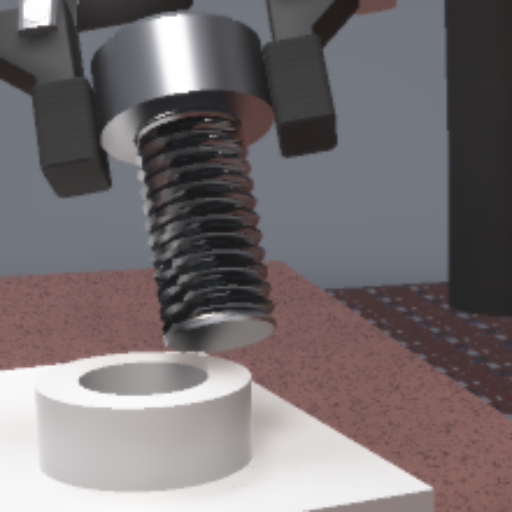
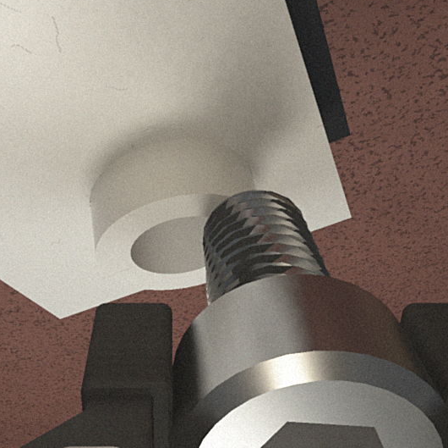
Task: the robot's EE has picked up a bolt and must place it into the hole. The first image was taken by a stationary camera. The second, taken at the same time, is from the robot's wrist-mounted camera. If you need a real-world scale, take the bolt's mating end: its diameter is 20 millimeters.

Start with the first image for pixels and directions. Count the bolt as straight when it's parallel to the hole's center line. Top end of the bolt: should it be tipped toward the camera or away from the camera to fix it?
toward
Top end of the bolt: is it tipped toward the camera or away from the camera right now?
away
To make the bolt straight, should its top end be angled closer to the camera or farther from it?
It should be angled closer to the camera.
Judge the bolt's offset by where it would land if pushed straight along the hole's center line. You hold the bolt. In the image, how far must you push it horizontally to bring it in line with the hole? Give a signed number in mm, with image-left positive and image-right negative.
+13.1 mm
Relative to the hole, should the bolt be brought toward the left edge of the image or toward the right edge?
It should be brought toward the left edge.
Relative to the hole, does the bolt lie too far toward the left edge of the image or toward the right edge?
It lies too far toward the right edge.
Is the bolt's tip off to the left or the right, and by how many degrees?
The right, 7°
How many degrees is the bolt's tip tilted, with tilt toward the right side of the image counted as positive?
7°
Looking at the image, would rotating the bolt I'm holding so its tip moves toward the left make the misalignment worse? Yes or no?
No
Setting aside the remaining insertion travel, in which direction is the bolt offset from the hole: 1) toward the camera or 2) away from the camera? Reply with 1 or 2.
2
